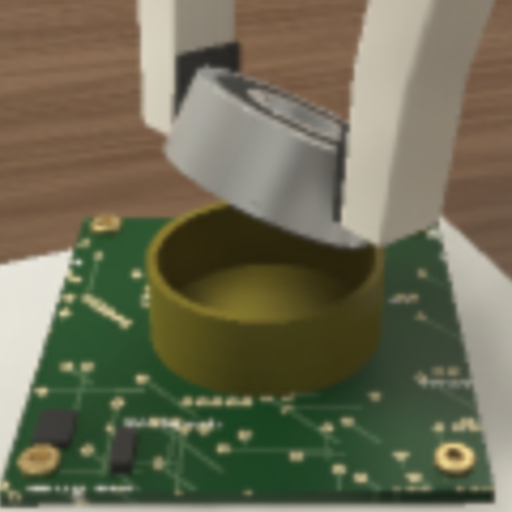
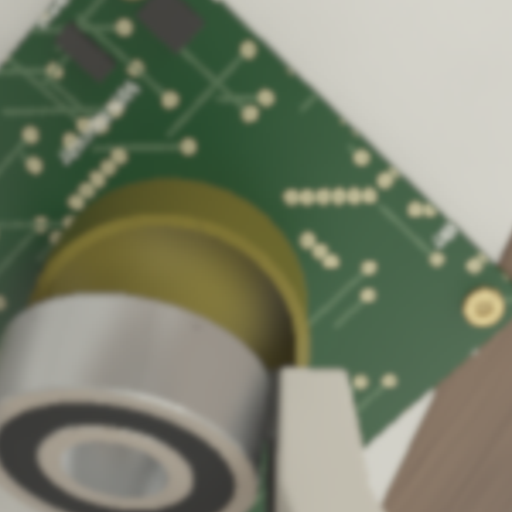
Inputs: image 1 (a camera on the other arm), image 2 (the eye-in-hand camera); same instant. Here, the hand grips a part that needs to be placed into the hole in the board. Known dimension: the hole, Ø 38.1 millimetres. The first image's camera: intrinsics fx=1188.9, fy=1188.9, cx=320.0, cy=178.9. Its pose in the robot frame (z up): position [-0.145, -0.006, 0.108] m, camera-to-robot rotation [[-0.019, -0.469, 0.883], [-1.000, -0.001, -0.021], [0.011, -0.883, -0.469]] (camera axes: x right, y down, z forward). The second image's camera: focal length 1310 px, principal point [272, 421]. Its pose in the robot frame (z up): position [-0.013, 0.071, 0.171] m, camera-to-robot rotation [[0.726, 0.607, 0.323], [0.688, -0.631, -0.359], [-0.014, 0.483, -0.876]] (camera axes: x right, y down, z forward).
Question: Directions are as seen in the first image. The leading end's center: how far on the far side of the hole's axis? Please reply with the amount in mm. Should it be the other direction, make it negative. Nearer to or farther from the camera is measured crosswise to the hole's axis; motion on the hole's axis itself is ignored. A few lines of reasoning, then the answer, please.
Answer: The first image: leading end at [267, 191], hole at [266, 253]
The second image: leading end at [135, 382], hole at [166, 350]
Let g be the gap along the axis, d the offset away from the first image's camera, and s the offset to the right in the first image
s ≈ 0.4 mm
In the first image it looks 10.3 mm out along the axis: 0.85 g + 0.52 d = 10.3
In the second image it looks -3.3 mm across the axis (right is positive): 0.87 d - 0.5 s = -3.3
Solving: g = 14.3 mm, d = -3.6 mm
Answer: -3.6

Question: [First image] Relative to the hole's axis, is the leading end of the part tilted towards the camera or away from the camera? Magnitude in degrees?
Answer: Towards, 15°

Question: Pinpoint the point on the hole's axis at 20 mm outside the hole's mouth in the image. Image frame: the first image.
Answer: [265, 150]

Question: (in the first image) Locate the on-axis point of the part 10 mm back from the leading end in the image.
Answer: [293, 137]

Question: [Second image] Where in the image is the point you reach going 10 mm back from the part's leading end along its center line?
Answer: [120, 444]

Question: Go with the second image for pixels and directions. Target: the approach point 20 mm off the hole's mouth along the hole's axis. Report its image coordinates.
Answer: [153, 416]

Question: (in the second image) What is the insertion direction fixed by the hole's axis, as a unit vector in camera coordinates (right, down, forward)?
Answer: [0.01, -0.48, 0.88]

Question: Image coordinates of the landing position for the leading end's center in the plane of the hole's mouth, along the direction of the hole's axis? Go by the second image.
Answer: [145, 337]

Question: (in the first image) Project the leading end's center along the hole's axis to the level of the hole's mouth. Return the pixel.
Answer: [268, 264]
